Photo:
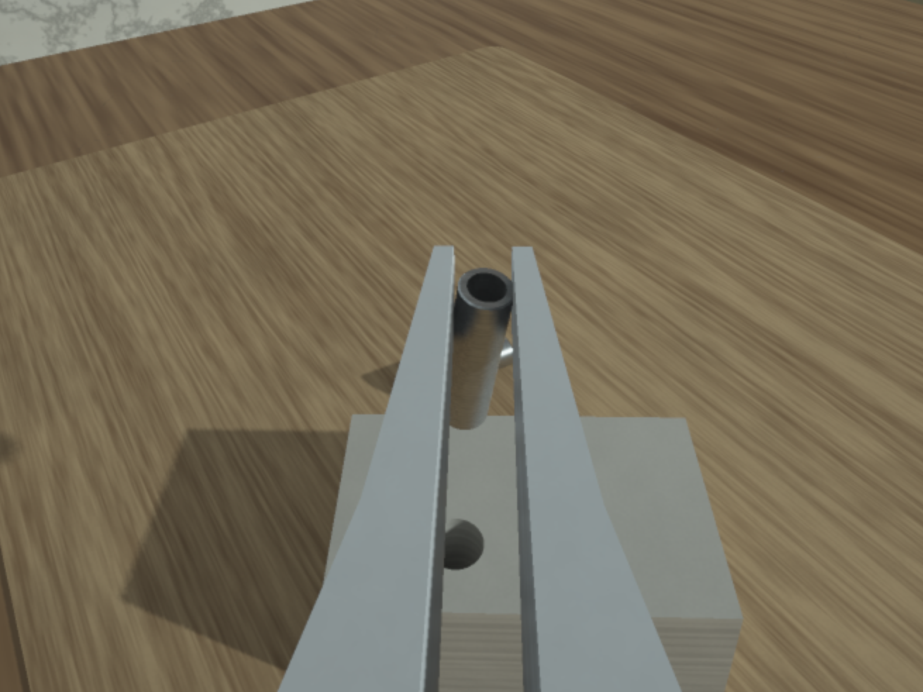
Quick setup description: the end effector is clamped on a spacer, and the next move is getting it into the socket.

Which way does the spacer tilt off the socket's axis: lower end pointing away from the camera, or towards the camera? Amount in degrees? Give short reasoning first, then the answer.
Lower end at (462, 408)
30 mm back along its center line: (486, 290)
If it were straight, that would be at (460, 271)
The difference has a component of 16.9 px towards the camera
At about 3.92 px/mm, that's 16.9 / 3.92 = 4.3 mm
Its rear end leans asin(4.3 / 30) = 8° that way, so its lower end points away from the camera
=> 8 degrees away

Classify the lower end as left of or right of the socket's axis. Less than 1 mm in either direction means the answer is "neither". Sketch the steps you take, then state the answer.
Lower end at (462, 408), socket at (455, 543)
Gap along the axis ≈ 39.8 mm
Pushed straight in, it lands at (464, 551)
Its miss has a component of 9.2 px right
Scale that way ≈ 4.96 px/mm
Offset = 9.2 / 4.96 = 1.9 mm
=> right

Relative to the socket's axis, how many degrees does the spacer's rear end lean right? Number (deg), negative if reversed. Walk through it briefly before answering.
Lower end at (462, 408)
30 mm back along its center line: (486, 290)
If it were straight, that would be at (460, 271)
The difference has a component of 24.6 px right
At about 6.37 px/mm, that's 24.6 / 6.37 = 3.9 mm
Its rear end leans asin(3.9 / 30) = 7° that way, so its lower end points left
=> 7

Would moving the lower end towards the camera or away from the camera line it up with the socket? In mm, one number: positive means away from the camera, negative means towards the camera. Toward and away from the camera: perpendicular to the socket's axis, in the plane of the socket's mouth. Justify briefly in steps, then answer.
Lower end at (462, 408), socket at (455, 543)
Gap along the axis ≈ 39.8 mm
Pushed straight in, it lands at (464, 551)
Its miss has a component of 8.4 px towards the camera
Scale that way ≈ 4.43 px/mm
Offset = 8.4 / 4.43 = 1.9 mm
=> 1.9

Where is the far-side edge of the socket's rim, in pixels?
(454, 518)

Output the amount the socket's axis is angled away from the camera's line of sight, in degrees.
36

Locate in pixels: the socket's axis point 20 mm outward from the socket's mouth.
(453, 475)

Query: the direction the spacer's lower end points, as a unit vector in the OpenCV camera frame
[-0.10, 0.78, 0.61]
